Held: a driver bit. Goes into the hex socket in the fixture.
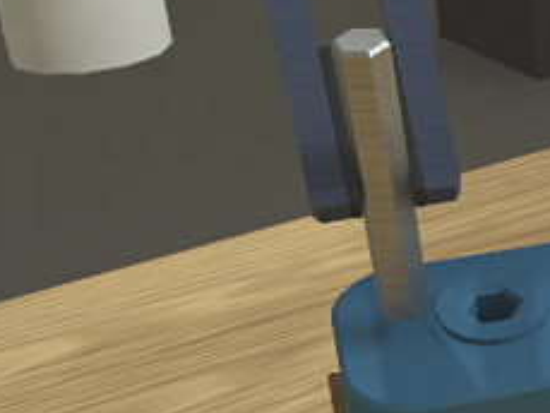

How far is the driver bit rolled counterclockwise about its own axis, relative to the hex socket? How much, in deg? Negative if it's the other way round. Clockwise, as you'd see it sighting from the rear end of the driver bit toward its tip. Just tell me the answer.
-20
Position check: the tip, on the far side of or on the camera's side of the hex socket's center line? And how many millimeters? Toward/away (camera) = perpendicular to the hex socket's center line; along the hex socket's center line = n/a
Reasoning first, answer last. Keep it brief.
Tip at (405, 309), hex socket at (492, 304)
Gap along the axis ≈ 2.4 mm
Pushed straight in, it lands at (407, 322)
Its miss has a component of 9.4 px towards the camera
Scale that way ≈ 4.55 px/mm
Offset = 9.4 / 4.55 = 2.1 mm
Final answer: 2.1 mm to the camera's side
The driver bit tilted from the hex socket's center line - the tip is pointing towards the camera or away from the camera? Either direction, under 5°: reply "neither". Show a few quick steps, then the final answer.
If it were straight, the driver bit would be seen about 51° from end-on
It's seen about 49° from end-on
Its rear end leans 51 - 49 = 2° towards the camera, so its tip points away from the camera
Final answer: neither
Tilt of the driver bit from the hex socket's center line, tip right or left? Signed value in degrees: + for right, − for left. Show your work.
Tip at (405, 309)
30 mm back along its center line: (375, 128)
If it were straight, that would be at (381, 122)
The difference has a component of 6.2 px left
At about 8.36 px/mm, that's 6.2 / 8.36 = 0.7 mm
Its rear end leans asin(0.7 / 30) = 1° that way, so its tip points right
Final answer: +1
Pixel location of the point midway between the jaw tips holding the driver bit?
(389, 204)
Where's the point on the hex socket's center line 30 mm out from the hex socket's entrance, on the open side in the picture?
(477, 122)
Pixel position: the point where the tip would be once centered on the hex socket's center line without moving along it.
(490, 290)
